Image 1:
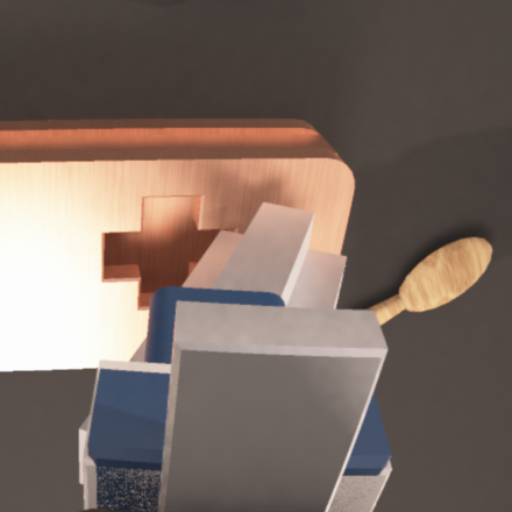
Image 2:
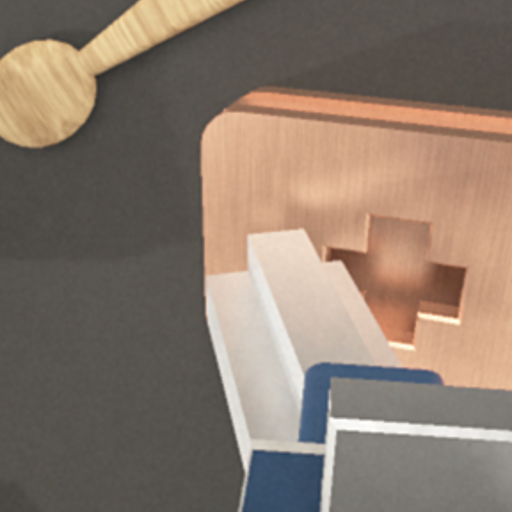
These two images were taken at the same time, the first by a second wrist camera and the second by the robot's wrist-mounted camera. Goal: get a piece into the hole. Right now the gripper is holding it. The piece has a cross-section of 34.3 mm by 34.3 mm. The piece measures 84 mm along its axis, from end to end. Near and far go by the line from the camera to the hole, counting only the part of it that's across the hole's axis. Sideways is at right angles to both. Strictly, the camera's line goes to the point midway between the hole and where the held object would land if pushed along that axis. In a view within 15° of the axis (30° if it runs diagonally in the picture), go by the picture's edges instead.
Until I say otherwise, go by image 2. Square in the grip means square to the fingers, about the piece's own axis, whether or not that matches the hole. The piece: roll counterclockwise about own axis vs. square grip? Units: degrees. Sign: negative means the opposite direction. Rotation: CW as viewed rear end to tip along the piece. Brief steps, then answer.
Across its tip, its midline runs from (206, 298) to (339, 283)
Square in the fingers, that would run from (206, 297) to (338, 284)
So it's rolled about 1° counterclockwise
Answer: 1
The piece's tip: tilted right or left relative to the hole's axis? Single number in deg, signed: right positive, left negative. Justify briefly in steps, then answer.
Tip at (274, 290)
20 mm back along its center line: (294, 340)
If it were straight, that would be at (250, 332)
The difference has a component of 43.3 px right
At about 4.38 px/mm, that's 43.3 / 4.38 = 9.9 mm
Its rear end leans asin(9.9 / 20) = 30° that way, so its tip points left
Answer: -30
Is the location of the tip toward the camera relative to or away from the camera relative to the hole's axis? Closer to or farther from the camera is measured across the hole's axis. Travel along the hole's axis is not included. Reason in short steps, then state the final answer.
Image 2: tip at (274, 290), hole at (391, 284)
Image 1: tip at (279, 265), hole at (169, 255)
Let g be the gap along the axis, d the offset away from image 2's camera, and s the offset to the right in image 2
s ≈ -26.8 mm
In image 2 it looks 9.2 mm out along the axis: 0.49 g + 0.86 d + 0.14 s = 9.2
In image 1 it looks 10.9 mm out along the axis: 0.57 g - 0.69 d - 0.45 s = 10.9
Solving: g = 9.6 mm, d = 9.6 mm
Answer: Away
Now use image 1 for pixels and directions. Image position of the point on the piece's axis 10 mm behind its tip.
(272, 282)
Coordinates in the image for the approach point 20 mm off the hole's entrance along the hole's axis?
(182, 300)
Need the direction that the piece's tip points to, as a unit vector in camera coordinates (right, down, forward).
[0.37, -0.36, 0.86]
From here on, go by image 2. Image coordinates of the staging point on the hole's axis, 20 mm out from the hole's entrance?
(380, 325)
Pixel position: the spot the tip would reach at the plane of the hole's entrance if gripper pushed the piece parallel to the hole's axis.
(284, 273)
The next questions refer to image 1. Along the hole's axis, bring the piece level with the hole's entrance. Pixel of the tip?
(269, 246)
